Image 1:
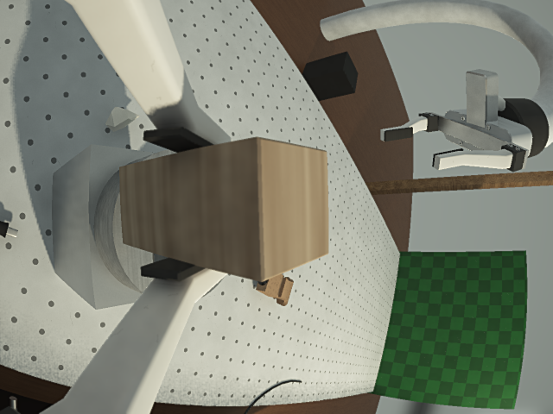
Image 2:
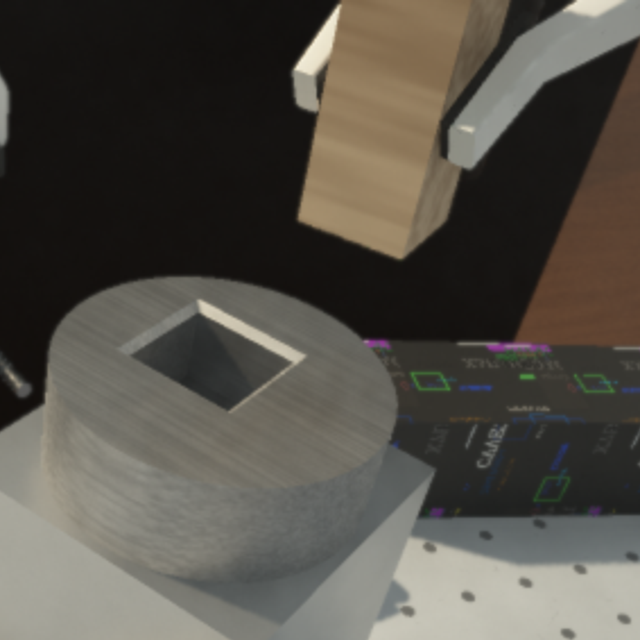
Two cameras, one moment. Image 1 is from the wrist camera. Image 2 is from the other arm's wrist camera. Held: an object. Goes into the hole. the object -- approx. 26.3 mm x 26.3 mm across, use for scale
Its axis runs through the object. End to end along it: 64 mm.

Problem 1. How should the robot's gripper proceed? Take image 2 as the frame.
Swing the object's tail end 2° right and 2° to the near side, pivoting on its leading end. Twist it 4° clockwise, as seen from its tail end. Shift the object 29.1 mm left and 22.3 mm to the near side. Then guide it straight in.
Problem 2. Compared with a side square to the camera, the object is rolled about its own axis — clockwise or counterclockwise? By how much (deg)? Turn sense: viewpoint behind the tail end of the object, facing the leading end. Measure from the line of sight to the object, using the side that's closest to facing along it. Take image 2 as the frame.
clockwise, 19°
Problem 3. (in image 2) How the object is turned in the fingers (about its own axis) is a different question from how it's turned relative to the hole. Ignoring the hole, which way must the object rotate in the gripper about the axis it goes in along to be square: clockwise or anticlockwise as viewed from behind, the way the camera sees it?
clockwise
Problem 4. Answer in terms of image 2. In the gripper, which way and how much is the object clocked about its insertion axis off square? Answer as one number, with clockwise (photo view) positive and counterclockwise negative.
-4°
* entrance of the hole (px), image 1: [179, 239]
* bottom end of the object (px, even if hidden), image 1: [152, 203]
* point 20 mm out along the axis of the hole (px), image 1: [203, 241]
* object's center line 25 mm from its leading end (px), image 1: [191, 204]
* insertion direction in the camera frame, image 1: [-0.80, 0.04, 0.60]
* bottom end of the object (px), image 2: [372, 222]
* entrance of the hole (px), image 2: [213, 352]
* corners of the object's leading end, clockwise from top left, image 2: [300, 221], [347, 188], [442, 222], [400, 259]
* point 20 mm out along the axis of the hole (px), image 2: [228, 278]
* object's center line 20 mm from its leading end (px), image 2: [393, 136]
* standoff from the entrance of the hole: 29.9 mm
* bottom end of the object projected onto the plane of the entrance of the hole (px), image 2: [341, 331]
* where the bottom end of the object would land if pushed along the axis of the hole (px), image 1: [120, 206]
